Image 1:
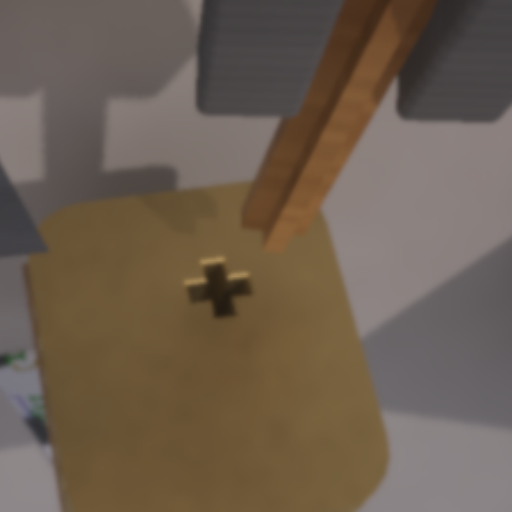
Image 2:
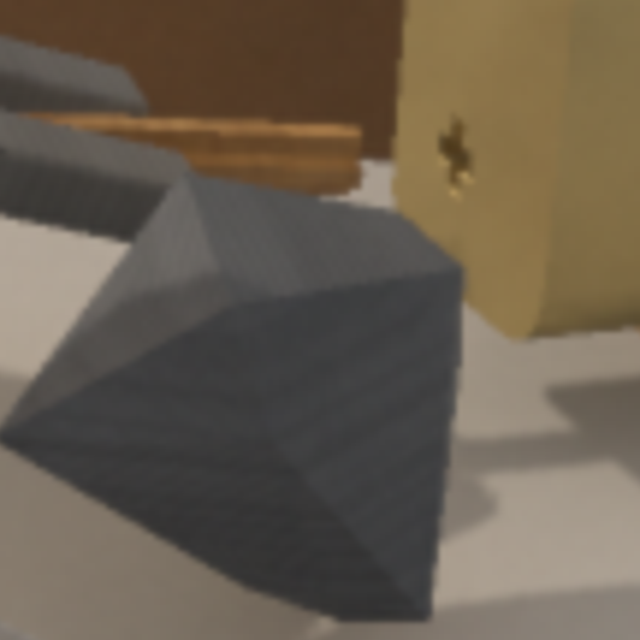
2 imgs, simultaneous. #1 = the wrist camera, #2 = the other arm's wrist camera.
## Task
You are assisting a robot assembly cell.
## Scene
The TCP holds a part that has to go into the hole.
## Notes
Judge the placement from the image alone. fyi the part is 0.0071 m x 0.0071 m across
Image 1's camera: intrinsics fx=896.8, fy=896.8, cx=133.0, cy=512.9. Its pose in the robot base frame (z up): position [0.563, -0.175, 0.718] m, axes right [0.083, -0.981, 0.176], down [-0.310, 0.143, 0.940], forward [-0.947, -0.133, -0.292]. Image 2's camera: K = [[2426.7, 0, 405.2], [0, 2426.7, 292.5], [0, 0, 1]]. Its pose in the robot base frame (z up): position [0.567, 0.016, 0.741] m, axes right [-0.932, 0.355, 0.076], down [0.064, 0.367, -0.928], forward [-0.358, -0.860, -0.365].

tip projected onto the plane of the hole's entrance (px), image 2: (432, 156)
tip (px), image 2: (353, 161)
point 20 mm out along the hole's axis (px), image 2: (274, 168)
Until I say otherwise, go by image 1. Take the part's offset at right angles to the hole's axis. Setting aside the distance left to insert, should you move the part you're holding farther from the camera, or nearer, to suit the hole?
Nearer
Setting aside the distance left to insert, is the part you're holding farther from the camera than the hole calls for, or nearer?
Farther
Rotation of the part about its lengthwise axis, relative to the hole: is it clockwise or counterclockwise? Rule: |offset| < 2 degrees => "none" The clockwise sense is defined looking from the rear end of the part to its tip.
clockwise
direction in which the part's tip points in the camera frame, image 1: [-0.13, 0.25, 0.96]
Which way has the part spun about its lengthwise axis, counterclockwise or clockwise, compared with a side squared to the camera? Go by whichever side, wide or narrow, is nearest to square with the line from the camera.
counterclockwise
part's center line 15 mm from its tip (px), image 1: (317, 133)
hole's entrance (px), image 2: (454, 156)
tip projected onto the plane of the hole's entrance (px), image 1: (258, 269)
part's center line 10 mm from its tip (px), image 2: (260, 158)
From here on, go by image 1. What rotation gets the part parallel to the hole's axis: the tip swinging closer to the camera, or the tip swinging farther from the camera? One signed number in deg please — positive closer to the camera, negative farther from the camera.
1
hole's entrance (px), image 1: (219, 288)
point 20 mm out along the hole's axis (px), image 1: (245, 176)
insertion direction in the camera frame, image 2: [0.91, -0.08, 0.40]
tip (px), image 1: (272, 222)
